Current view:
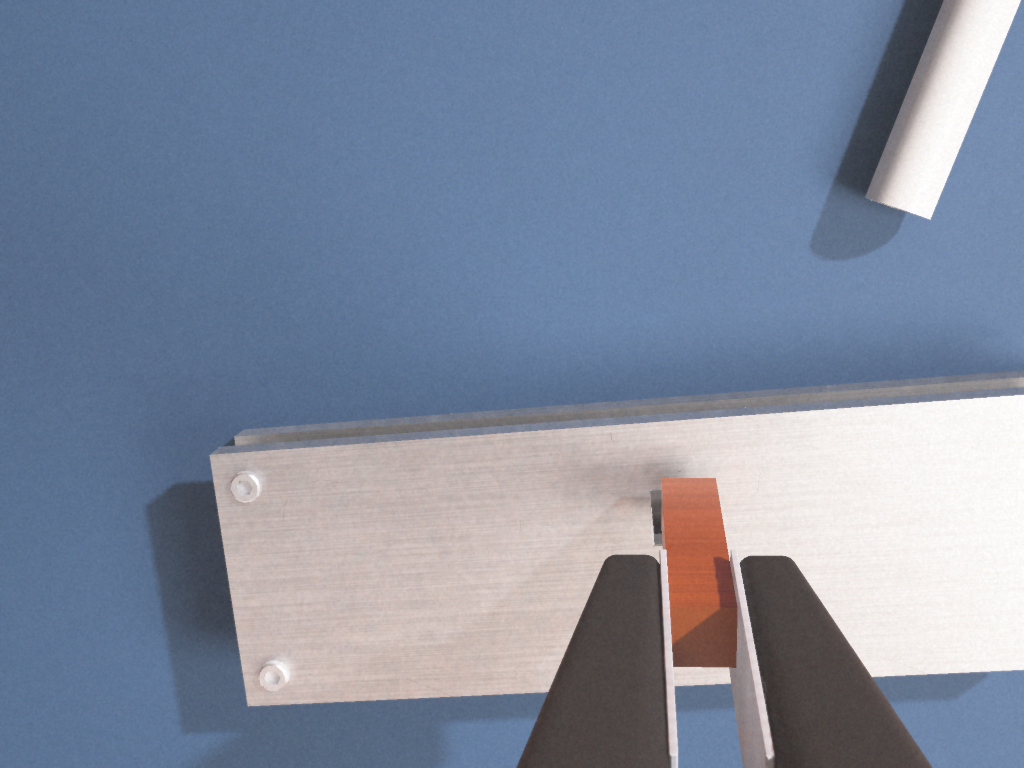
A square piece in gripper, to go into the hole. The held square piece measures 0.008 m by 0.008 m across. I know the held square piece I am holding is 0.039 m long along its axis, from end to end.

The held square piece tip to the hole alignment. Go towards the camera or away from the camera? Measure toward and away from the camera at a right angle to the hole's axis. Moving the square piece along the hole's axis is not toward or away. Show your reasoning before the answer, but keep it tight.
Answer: Tip at [688, 502], hole at [680, 516]
Gap along the axis ≈ 5.3 mm
Pushed straight in, it lands at [686, 492]
Its miss has a component of 22.9 px towards the camera
Scale that way ≈ 6.19 px/mm
Offset = 22.9 / 6.19 = 3.7 mm
=> away

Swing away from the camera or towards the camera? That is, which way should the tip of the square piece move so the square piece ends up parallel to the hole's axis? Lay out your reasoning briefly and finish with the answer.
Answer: Tip at [688, 502]
30 mm back along its center line: [698, 600]
If it were straight, that would be at [698, 573]
The difference has a component of 27.3 px away from the camera
At about 7.51 px/mm, that's 27.3 / 7.51 = 3.6 mm
Its rear end leans asin(3.6 / 30) = 7° that way, so its tip points towards the camera
=> away

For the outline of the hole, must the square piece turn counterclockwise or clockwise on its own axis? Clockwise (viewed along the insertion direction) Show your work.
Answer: Across its tip, its midline runs from [661, 502] to [715, 502]
Matched to the hole, that would run from [661, 504] to [715, 501]
So it's rolled about 4° clockwise
=> counterclockwise

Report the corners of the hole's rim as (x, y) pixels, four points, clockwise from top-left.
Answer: [650, 491], [706, 487], [710, 541], [654, 544]

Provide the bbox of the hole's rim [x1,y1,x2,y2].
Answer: [650, 487, 710, 544]

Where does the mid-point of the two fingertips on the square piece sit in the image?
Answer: [697, 606]

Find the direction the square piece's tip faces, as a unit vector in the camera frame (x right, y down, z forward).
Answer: [0.10, -0.32, 0.94]

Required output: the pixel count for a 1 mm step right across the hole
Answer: 6.5

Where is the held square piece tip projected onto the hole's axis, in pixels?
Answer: [681, 527]
